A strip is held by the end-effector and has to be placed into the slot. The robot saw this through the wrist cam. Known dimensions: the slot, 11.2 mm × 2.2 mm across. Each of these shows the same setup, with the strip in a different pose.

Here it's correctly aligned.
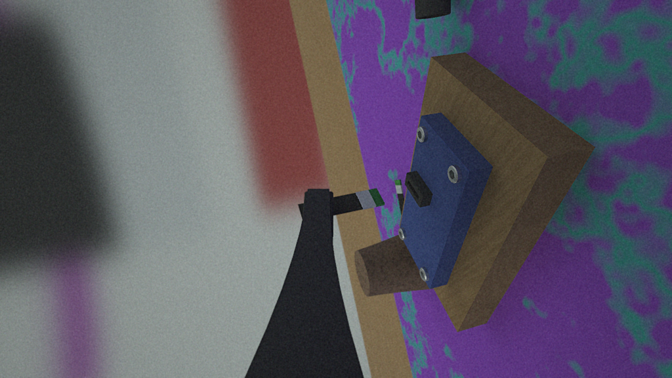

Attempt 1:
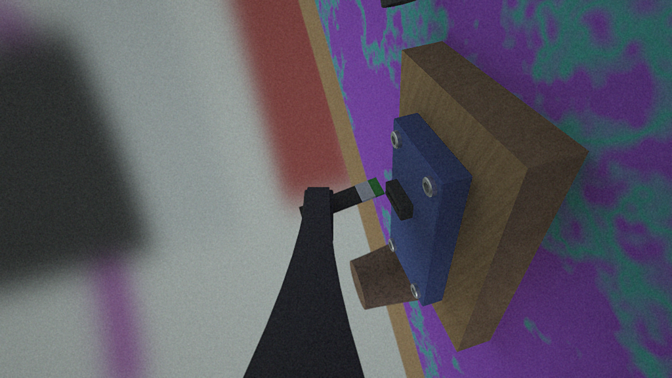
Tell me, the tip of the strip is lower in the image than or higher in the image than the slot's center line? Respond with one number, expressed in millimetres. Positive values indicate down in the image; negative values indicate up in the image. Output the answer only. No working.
-8
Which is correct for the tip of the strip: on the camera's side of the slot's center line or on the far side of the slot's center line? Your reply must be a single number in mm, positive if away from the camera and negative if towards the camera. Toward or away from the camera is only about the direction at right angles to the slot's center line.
9
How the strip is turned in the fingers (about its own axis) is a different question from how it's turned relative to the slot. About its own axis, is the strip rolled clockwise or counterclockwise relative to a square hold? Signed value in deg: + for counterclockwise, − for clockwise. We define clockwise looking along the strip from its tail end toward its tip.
0
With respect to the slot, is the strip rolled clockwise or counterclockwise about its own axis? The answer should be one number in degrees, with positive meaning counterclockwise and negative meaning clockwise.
0
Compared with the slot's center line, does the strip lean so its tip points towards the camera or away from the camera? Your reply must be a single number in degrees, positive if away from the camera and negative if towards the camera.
-6
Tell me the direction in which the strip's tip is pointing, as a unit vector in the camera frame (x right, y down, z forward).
[0.93, -0.36, 0.03]

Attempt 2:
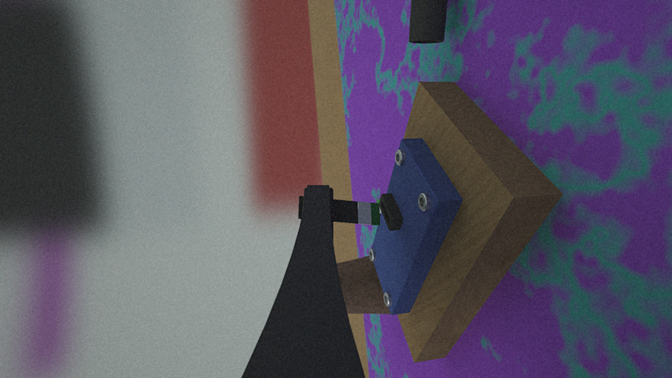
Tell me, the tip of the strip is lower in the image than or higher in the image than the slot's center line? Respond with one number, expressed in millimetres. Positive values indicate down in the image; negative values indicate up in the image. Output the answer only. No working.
1
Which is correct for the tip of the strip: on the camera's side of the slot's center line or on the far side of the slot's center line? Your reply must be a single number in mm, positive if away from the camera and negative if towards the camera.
1
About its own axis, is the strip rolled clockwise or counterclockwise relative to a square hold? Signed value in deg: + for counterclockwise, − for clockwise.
-25
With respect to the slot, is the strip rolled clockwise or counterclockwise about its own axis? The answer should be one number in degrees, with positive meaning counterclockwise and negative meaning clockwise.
-26
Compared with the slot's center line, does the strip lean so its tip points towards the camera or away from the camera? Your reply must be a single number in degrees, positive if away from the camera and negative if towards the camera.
2
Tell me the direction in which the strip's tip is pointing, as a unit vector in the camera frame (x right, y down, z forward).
[0.97, 0.10, 0.23]

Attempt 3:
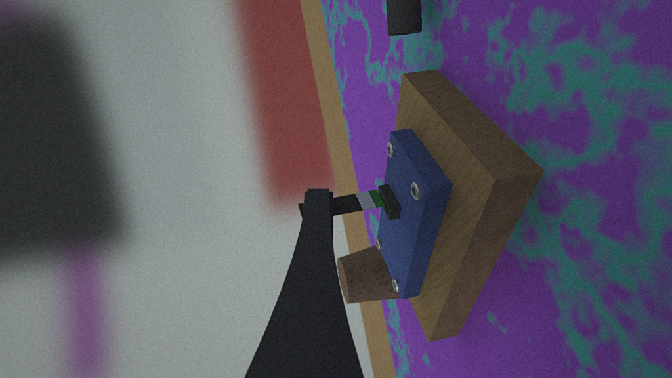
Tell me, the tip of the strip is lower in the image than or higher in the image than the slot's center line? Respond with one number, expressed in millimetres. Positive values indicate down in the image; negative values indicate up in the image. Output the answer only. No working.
-2
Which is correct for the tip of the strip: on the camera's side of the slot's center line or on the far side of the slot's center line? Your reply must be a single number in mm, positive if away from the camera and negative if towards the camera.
-5
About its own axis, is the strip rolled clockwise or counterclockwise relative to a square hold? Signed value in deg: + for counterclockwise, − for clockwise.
0
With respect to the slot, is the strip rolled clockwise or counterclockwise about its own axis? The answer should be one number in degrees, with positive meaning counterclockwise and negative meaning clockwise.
0
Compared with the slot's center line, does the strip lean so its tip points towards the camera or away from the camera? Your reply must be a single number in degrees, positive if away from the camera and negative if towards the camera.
3
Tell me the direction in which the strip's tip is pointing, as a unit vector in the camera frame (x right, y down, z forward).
[0.96, -0.17, 0.23]
